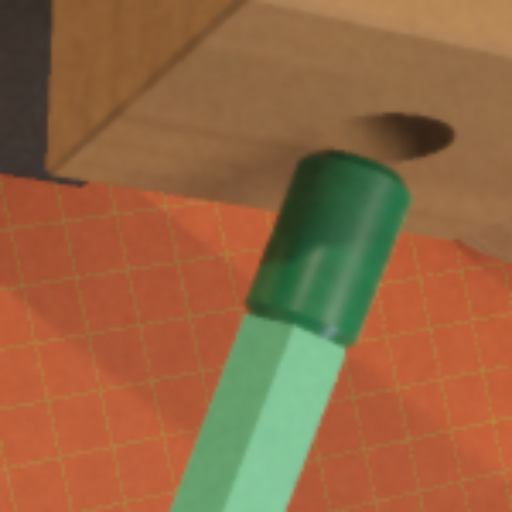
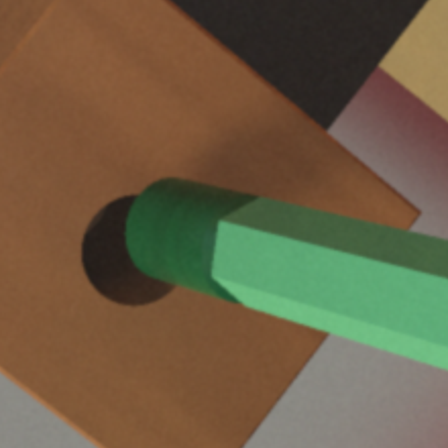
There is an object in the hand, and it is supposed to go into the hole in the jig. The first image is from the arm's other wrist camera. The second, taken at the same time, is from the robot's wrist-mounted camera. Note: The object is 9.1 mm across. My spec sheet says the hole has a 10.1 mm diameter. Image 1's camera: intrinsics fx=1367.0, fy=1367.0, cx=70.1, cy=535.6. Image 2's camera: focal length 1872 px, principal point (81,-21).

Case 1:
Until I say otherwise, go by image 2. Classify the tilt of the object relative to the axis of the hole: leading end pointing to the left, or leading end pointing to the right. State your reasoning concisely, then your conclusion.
Leading end at (162,226)
30 mm back along its center line: (385,287)
If it were straight, that would be at (265,295)
The difference has a component of 127.1 px to the right
At about 12.78 px/mm, that's 127.1 / 12.78 = 9.9 mm
Its back end leans asin(9.9 / 30) = 19° that way, so its leading end points to the left
Answer: left
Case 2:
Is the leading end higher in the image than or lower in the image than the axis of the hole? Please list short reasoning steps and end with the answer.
Leading end at (162,226), hole at (136,250)
Gap along the axis ≈ 1.3 mm
Pushed straight in, it lands at (158,224)
Its miss has a component of 25.4 px toward the top of the picture
Scale that way ≈ 11.08 px/mm
Offset = 25.4 / 11.08 = 2.3 mm
Answer: higher
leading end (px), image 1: (359,169)
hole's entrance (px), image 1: (384,139)
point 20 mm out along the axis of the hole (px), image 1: (377,407)
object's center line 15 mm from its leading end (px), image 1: (288,355)
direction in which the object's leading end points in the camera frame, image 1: [0.35, -0.93, -0.04]
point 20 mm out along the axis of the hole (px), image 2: (196,296)
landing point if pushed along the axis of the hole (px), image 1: (359,152)
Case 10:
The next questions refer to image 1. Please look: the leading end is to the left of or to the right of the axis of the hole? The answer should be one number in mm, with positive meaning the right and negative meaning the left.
-1.8
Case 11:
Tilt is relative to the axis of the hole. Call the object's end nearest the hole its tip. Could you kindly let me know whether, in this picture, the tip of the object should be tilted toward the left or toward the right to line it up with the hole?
The tip should be tilted toward the left.
